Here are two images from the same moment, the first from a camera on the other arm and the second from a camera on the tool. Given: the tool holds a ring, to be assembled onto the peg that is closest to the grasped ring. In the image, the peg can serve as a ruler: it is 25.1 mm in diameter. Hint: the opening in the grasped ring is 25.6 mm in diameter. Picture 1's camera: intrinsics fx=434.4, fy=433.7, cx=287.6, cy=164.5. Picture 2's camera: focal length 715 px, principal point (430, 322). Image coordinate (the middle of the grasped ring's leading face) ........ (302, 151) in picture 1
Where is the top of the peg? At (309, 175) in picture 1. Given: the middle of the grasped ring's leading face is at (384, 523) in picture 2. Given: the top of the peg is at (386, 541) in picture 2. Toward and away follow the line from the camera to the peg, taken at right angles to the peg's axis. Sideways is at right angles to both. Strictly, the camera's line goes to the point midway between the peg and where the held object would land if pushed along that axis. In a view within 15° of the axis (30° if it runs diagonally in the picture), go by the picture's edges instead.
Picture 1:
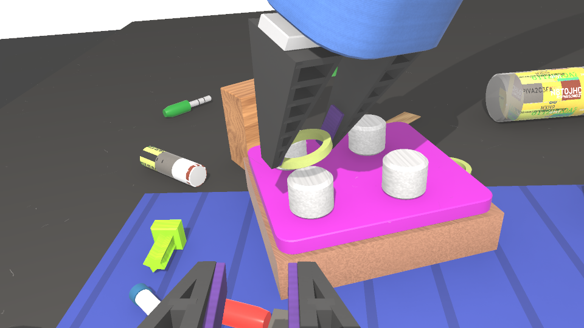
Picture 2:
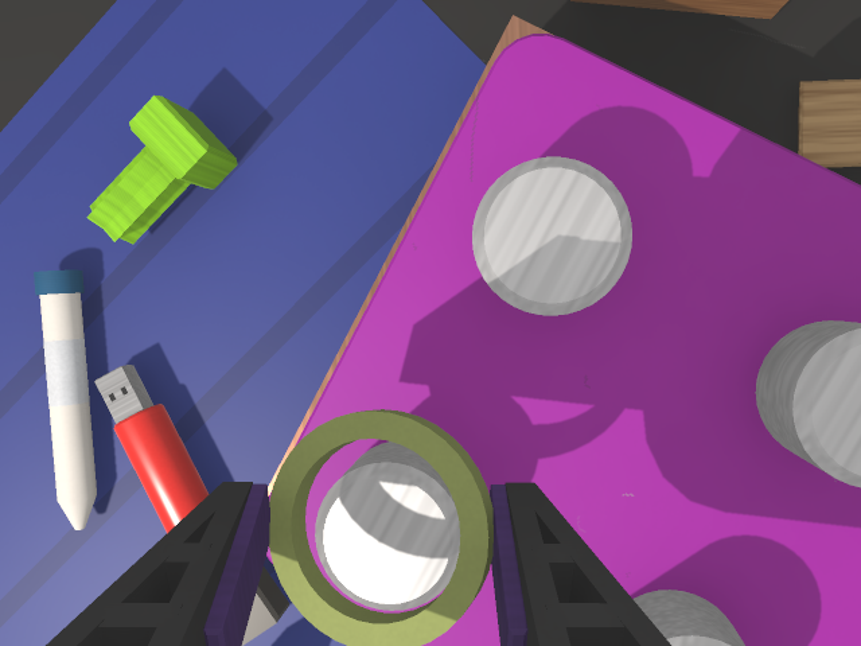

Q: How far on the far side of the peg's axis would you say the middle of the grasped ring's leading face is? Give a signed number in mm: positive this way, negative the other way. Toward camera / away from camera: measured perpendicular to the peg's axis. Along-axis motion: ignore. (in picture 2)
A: -7
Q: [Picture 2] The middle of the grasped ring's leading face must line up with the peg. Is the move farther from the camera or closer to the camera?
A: Farther
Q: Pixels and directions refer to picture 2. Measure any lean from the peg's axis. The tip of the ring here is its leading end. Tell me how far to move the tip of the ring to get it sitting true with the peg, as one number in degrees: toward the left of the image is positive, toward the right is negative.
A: 11.9°
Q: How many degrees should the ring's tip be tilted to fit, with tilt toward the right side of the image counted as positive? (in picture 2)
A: -11.9°
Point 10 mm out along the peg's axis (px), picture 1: (308, 159)
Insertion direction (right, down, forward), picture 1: [0.07, 0.87, 0.49]
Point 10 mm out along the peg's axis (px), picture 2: (373, 564)
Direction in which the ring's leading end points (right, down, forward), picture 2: [0.30, 0.06, 0.95]
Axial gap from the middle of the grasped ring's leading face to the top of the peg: 12 mm
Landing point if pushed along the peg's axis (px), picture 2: (397, 500)
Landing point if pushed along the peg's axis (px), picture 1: (303, 170)
